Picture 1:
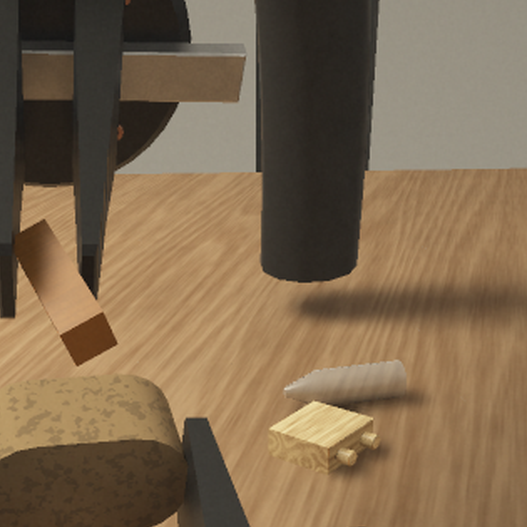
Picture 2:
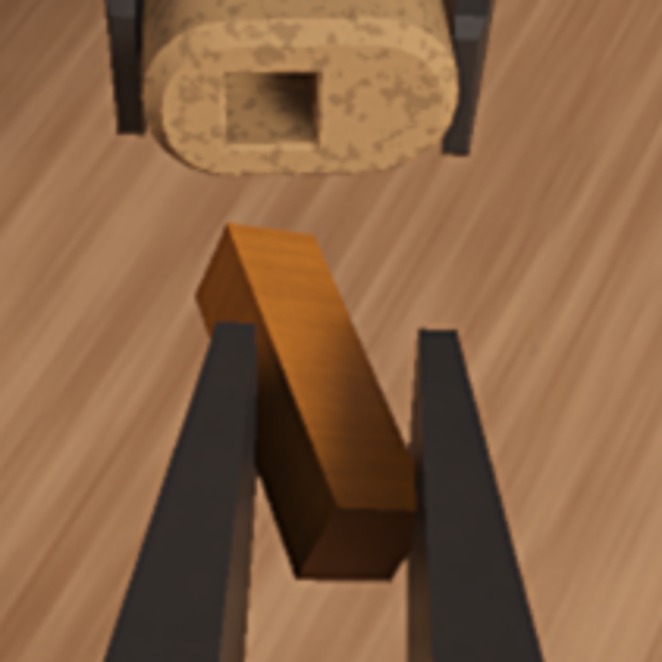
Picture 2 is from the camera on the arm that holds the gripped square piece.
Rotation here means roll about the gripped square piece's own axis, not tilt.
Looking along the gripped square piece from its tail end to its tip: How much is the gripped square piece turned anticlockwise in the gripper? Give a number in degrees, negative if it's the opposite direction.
-22
